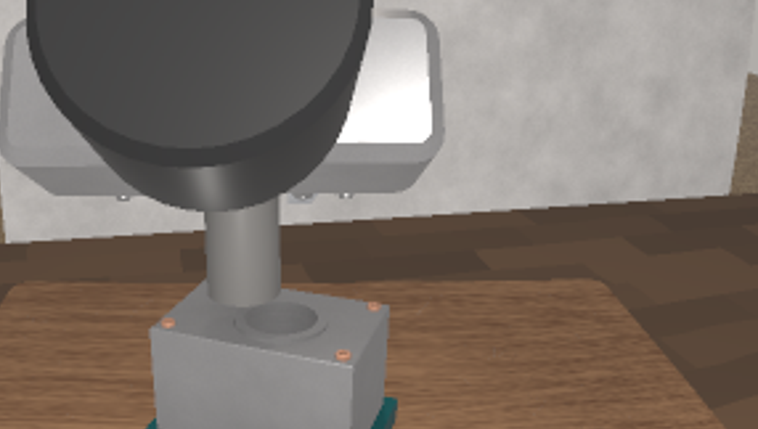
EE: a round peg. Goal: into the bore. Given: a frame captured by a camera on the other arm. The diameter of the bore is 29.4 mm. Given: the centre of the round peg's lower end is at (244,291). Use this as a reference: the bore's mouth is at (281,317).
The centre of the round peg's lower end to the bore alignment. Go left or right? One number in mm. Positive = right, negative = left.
15

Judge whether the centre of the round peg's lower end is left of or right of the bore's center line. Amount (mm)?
left, 15 mm

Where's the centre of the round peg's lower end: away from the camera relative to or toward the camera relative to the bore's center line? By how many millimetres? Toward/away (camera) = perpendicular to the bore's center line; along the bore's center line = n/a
Unclear from this view: somewhere between 1 mm toward and 9 mm away. I'd look again from closer, or from another side.

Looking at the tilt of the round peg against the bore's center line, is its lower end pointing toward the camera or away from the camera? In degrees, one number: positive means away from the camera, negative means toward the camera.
-1
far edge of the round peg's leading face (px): (244,277)
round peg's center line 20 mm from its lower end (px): (242,244)
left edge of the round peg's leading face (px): (207,291)
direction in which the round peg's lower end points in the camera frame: [0.00, 0.95, 0.32]
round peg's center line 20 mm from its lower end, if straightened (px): (243,244)
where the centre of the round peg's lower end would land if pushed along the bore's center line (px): (244,316)
